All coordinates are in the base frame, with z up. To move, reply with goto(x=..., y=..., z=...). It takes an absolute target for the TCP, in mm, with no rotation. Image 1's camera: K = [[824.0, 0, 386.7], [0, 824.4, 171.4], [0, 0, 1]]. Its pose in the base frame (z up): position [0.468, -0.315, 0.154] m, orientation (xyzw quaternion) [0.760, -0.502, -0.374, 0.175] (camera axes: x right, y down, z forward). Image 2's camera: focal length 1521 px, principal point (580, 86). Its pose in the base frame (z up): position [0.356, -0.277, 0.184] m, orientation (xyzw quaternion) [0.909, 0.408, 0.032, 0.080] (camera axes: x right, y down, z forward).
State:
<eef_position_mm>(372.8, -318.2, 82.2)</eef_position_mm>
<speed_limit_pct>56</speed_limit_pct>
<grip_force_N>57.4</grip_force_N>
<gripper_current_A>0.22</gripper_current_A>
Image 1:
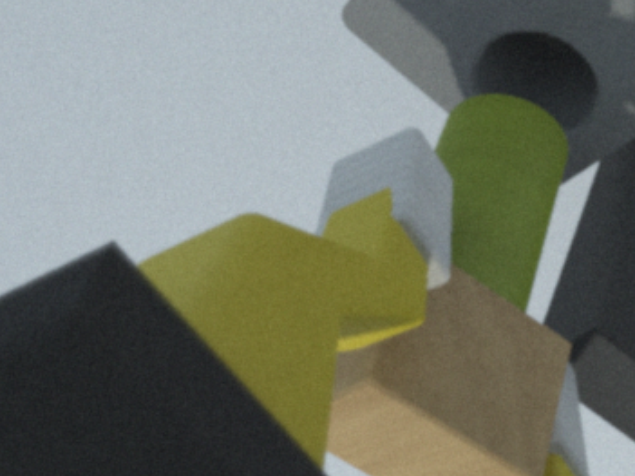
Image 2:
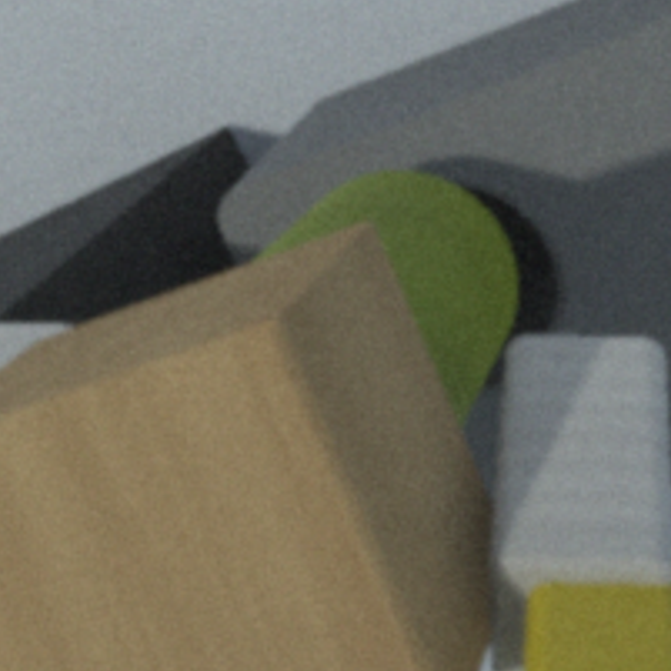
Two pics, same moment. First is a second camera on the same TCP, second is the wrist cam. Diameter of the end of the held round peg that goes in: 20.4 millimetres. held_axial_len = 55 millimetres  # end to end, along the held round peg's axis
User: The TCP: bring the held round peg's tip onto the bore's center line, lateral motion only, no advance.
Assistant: goto(x=377.8, y=-318.6, z=82.2)
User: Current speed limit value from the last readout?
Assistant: 56%
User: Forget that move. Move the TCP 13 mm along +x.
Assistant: goto(x=385.8, y=-318.2, z=82.2)
